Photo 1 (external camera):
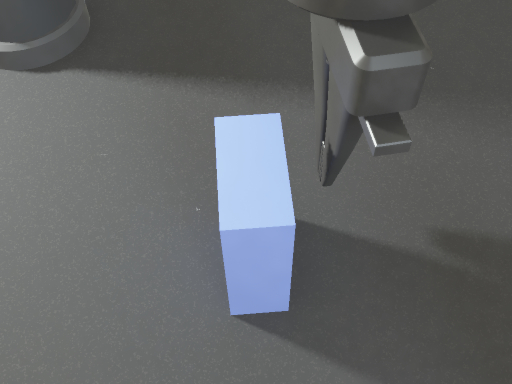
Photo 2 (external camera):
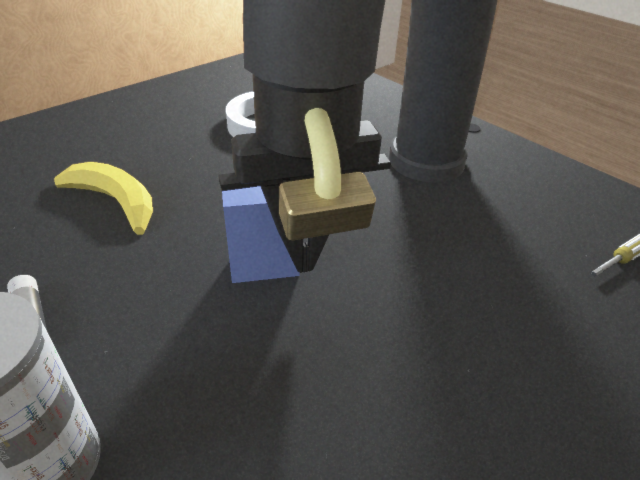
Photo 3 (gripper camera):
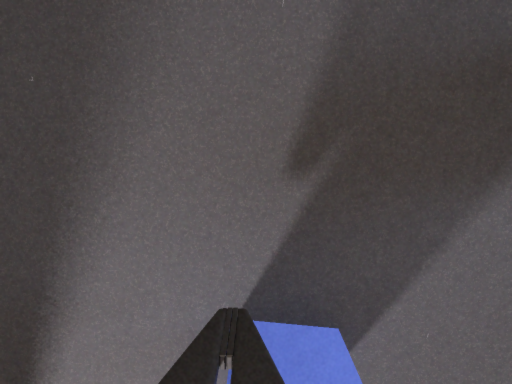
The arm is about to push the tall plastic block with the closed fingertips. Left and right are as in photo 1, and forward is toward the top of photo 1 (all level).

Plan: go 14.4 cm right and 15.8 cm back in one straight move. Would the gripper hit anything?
Yes
